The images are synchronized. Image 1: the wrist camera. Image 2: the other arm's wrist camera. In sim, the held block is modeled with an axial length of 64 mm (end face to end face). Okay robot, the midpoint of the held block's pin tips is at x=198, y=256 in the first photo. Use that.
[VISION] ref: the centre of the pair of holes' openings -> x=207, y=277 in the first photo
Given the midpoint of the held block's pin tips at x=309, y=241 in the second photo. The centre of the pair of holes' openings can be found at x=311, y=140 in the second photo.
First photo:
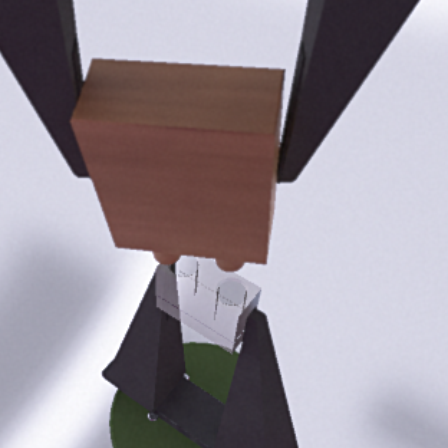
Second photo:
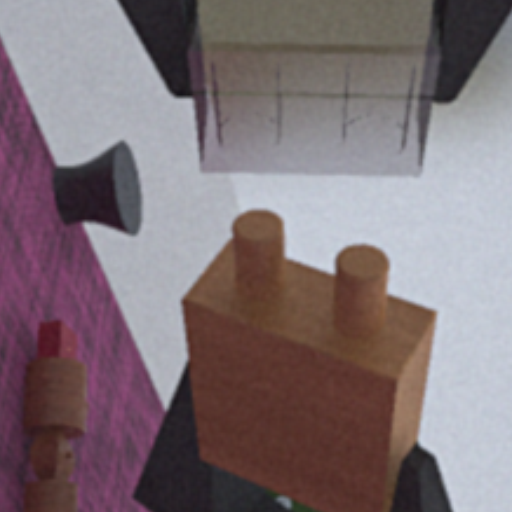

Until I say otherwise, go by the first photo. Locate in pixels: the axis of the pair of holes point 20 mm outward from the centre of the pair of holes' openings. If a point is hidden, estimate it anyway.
x=211, y=236

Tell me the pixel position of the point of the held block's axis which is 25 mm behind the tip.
x=192, y=206

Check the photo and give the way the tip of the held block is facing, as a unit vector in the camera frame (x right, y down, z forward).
[0.11, 0.45, 0.89]

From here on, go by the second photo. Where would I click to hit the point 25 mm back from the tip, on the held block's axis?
x=308, y=343

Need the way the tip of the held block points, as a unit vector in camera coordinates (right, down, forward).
[-0.01, -0.67, -0.74]

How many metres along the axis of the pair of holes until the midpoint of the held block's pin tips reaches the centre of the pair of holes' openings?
0.0168 m

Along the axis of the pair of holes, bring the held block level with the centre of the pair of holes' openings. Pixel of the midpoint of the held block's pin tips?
x=311, y=171

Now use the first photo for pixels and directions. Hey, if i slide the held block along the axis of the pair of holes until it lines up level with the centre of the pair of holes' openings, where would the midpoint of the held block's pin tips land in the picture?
x=196, y=289

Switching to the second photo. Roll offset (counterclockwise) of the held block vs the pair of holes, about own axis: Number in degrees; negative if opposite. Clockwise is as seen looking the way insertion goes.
25

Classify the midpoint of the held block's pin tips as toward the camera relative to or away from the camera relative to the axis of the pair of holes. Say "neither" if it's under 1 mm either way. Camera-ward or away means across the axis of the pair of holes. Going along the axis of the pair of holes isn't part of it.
toward

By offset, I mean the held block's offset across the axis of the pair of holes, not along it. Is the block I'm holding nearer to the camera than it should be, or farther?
It's nearer than it should be.

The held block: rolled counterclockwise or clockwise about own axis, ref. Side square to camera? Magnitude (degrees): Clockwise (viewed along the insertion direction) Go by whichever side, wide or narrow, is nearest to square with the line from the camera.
26 deg counterclockwise

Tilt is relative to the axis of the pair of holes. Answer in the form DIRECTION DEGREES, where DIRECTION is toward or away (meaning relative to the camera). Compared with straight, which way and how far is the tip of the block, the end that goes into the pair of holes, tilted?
away 10

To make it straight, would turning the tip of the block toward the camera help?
Yes

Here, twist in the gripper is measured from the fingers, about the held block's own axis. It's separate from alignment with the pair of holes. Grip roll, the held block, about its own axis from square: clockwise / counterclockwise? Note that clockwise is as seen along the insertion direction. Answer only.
clockwise
